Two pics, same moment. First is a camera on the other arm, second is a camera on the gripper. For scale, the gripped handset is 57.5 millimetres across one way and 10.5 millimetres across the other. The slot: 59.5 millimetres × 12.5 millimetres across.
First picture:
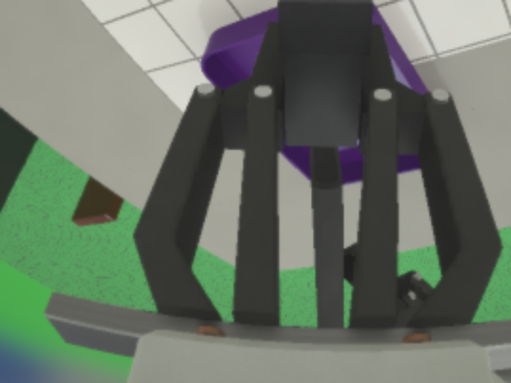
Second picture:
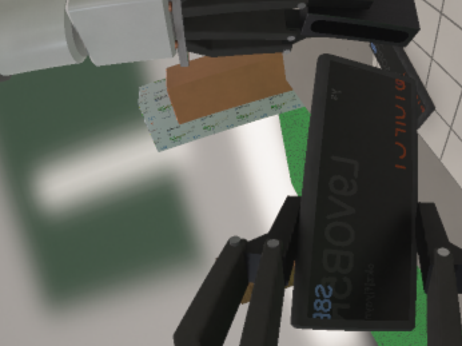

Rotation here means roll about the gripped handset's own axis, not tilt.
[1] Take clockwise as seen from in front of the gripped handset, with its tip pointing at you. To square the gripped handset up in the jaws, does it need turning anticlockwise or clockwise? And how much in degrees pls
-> 22.4 degrees clockwise
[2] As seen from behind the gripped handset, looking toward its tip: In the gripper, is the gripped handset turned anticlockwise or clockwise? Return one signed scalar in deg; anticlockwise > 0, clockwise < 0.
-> -22.4
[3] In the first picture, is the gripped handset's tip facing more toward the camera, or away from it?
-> toward
